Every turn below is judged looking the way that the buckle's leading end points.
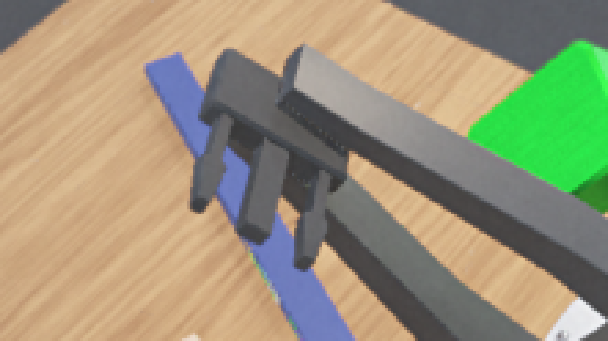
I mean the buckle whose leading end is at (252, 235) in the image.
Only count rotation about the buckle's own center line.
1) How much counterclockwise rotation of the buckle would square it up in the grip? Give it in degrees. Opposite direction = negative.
8
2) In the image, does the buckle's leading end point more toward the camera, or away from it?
Toward
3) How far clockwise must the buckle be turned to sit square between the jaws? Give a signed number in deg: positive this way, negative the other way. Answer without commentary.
-8
